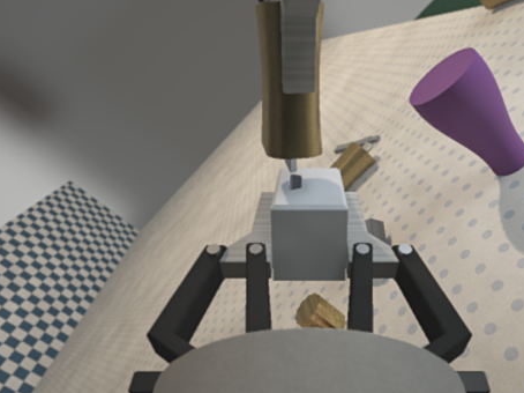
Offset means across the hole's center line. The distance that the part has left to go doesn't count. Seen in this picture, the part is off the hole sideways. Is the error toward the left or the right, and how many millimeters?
Toward the left, 2 mm

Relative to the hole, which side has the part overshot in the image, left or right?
Left

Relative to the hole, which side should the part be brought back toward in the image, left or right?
Right

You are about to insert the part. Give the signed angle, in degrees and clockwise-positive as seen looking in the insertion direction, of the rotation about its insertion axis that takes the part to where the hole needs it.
+12°
